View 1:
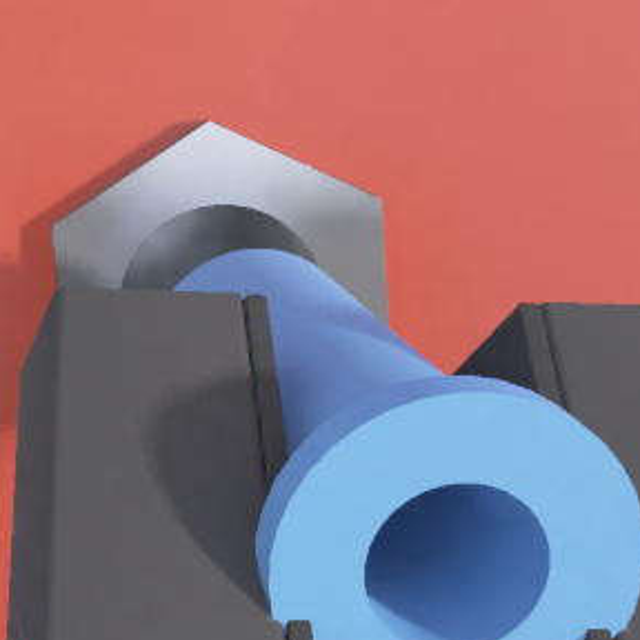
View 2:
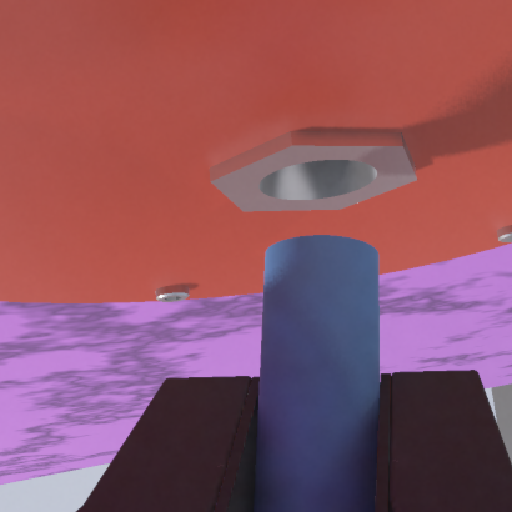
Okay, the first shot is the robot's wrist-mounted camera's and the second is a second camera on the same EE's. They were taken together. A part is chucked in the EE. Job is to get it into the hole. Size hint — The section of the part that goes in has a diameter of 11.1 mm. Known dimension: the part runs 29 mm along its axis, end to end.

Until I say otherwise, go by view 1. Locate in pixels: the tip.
[251, 344]

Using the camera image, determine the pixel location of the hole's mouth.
[221, 303]

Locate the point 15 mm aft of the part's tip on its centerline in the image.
[342, 444]

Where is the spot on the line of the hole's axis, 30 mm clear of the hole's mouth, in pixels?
[329, 427]

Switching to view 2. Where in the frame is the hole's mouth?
[318, 180]

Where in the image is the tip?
[322, 255]

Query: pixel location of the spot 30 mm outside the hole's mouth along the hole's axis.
[355, 488]

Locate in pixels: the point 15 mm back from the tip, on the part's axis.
[319, 409]

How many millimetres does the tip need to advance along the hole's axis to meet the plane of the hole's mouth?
8 mm

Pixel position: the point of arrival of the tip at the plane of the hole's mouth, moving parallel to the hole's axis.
[313, 178]

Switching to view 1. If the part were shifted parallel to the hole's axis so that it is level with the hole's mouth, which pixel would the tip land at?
[228, 317]

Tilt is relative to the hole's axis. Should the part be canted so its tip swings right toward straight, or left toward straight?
Right

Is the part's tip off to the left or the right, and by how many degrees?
The left, 7°

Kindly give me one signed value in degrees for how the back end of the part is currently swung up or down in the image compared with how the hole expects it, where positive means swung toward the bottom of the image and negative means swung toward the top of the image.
+7°

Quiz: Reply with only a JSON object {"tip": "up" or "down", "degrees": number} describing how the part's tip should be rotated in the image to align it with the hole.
{"tip": "down", "degrees": 7}

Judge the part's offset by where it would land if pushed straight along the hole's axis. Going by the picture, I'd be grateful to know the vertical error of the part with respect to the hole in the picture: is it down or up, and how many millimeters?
Down, 1 mm

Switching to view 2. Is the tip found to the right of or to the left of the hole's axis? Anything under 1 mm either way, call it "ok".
ok

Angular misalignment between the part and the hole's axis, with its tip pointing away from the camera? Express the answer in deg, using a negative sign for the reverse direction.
6

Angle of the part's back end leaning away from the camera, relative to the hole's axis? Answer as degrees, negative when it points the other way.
-6
